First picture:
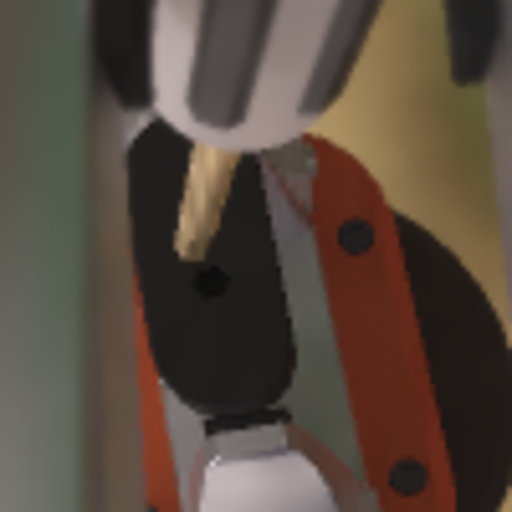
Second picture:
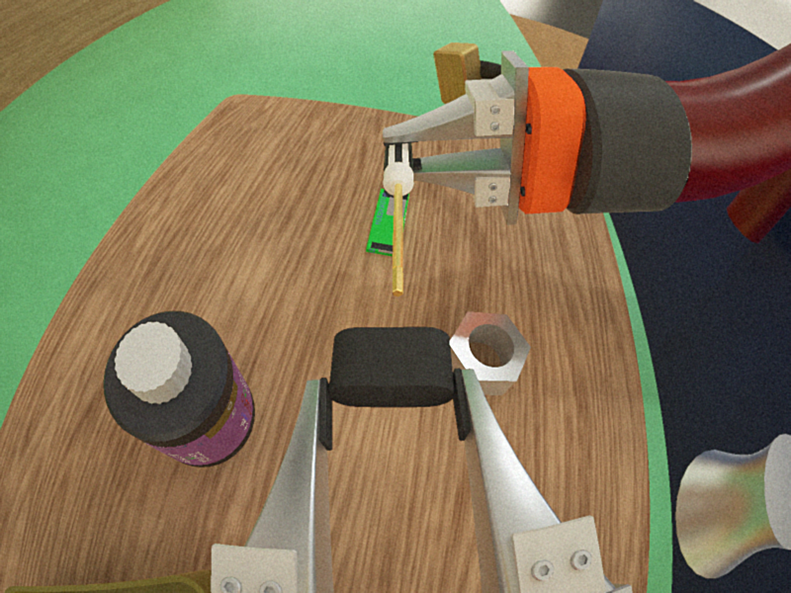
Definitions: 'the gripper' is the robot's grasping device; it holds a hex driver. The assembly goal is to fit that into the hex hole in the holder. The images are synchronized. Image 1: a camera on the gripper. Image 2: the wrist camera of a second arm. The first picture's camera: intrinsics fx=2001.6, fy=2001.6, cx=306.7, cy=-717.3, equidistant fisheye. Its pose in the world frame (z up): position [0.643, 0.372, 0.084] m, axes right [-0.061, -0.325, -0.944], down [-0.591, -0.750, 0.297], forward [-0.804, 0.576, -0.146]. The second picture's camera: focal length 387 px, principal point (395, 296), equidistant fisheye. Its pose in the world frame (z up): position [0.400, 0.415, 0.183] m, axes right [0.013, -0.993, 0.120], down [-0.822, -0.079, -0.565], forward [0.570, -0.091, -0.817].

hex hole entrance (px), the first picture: (211, 281)
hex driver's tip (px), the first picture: (192, 245)
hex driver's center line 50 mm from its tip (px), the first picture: (227, 107)
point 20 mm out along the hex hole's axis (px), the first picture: (198, 248)
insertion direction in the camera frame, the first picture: [0.01, 0.60, 0.80]
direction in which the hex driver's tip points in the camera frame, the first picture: [-0.10, 0.62, 0.78]
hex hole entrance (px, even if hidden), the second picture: (401, 340)
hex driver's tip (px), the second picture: (397, 293)
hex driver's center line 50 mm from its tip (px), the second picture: (398, 199)
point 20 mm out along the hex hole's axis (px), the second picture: (401, 281)
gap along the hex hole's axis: 15 mm
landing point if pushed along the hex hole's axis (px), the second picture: (397, 339)
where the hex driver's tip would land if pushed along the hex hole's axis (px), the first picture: (203, 271)

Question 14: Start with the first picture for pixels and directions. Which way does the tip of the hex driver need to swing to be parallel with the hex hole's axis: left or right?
right

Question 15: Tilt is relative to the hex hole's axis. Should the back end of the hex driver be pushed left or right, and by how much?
Left, 6°

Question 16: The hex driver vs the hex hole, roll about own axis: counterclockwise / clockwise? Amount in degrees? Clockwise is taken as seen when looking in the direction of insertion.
Hard to tell from this view: somewhere between 12° clockwise and 23° counterclockwise. A closer look or another angle would help.

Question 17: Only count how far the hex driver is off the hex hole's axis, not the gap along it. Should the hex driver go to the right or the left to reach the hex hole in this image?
The right

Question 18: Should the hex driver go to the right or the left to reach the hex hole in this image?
The right

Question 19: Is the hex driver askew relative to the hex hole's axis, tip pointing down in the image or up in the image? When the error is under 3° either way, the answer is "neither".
neither

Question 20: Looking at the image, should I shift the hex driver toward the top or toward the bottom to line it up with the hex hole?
Shift it toward the bottom of the image.

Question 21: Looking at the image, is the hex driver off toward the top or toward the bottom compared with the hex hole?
It's off toward the top of the image.
